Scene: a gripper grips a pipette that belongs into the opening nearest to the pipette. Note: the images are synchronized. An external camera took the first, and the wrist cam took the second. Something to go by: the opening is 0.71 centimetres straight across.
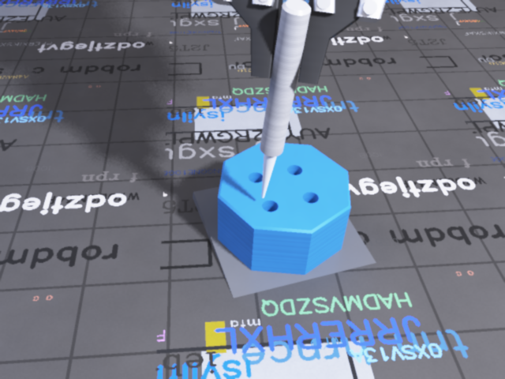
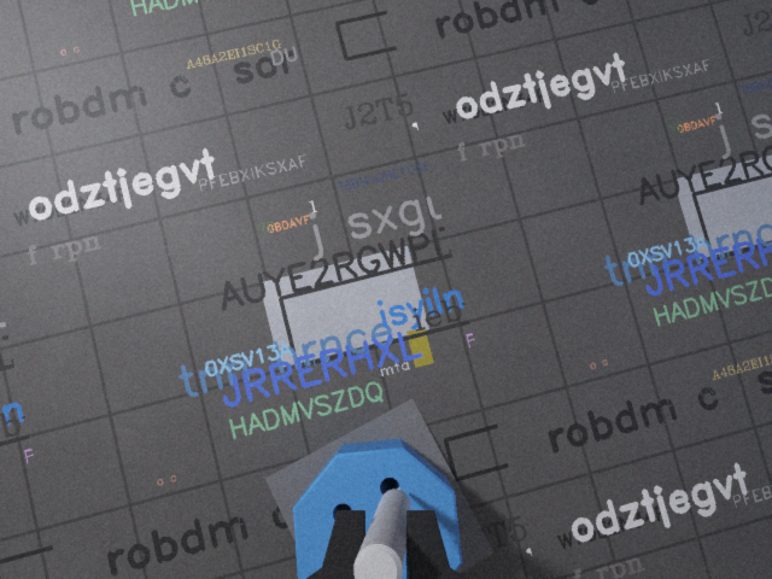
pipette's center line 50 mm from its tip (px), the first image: [279, 104]
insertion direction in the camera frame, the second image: [0.00, 0.15, 0.99]
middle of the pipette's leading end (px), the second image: [399, 489]
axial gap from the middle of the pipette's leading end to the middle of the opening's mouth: 5.2 mm

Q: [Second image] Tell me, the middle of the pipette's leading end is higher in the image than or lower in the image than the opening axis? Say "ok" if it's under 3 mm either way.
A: ok

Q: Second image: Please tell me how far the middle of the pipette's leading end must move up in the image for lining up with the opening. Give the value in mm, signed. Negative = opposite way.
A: -0.5

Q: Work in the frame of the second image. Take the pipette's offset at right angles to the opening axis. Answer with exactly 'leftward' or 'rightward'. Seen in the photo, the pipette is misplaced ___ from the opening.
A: rightward

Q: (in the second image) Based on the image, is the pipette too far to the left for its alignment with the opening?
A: No
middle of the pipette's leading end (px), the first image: [262, 197]
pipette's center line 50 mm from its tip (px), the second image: [390, 522]
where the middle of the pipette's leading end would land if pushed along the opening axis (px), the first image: [262, 205]

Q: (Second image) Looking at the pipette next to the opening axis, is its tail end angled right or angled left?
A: left

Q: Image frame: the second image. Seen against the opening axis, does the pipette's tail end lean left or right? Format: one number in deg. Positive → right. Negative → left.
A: -4
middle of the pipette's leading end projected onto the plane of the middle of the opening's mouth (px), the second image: [399, 486]

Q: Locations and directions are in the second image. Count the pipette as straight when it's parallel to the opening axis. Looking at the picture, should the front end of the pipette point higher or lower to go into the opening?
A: higher
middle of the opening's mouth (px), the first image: [270, 206]
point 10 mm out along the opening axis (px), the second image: [389, 493]
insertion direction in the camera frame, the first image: [-0.04, 0.73, 0.69]
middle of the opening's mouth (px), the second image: [389, 487]

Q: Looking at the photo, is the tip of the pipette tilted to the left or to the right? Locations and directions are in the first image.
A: To the left.
